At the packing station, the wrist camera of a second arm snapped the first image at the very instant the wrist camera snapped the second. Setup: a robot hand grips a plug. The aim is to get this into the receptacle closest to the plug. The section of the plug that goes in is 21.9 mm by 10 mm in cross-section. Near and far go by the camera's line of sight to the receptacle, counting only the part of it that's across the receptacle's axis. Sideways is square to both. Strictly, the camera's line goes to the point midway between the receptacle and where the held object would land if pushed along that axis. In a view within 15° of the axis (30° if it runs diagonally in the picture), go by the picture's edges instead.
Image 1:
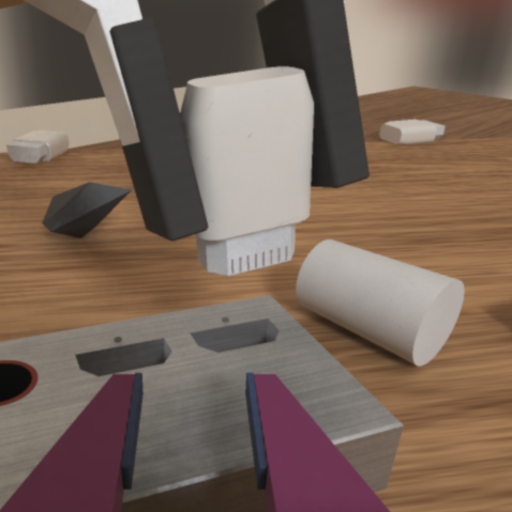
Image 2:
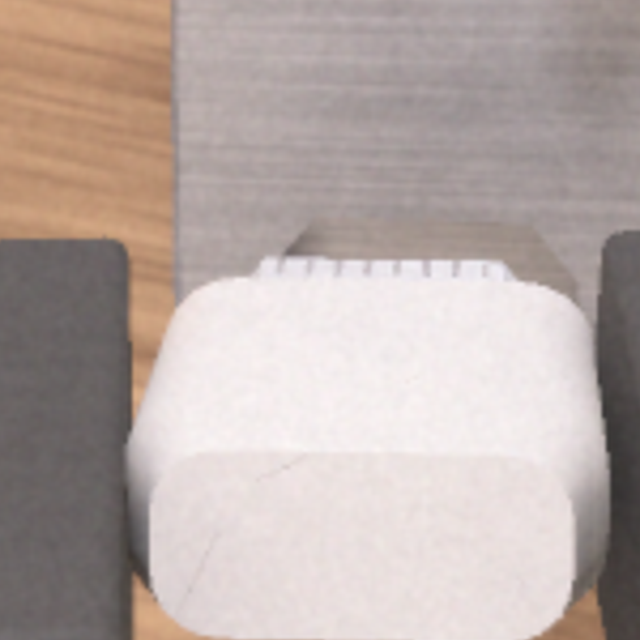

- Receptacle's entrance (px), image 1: [238, 335]
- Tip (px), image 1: [250, 260]
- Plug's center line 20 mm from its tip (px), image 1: [248, 174]
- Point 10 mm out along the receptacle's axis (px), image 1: [240, 301]
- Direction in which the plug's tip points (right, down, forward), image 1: [0.08, 0.83, 0.55]
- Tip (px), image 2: [383, 332]
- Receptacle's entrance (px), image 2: [422, 291]
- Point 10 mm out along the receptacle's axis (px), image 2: [406, 329]
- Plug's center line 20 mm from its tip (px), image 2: [372, 431]
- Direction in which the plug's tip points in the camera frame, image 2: [0.08, -0.29, 0.95]
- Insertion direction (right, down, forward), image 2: [0.17, -0.29, 0.94]
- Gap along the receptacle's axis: 22.9 mm
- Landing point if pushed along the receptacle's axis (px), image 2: [422, 243]
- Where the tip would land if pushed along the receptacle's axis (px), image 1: [244, 343]
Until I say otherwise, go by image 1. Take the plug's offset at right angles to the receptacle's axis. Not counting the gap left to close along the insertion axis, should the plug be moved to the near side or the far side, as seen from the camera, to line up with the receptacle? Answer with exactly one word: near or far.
far
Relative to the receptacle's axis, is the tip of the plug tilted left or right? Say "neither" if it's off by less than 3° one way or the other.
Right
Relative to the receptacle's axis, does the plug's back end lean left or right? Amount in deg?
5° left
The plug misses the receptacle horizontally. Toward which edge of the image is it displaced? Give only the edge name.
right
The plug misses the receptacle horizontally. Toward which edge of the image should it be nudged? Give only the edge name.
left
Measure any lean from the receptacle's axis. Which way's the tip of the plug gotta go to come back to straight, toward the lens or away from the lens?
Toward
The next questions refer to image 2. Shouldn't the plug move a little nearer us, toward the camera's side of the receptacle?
No
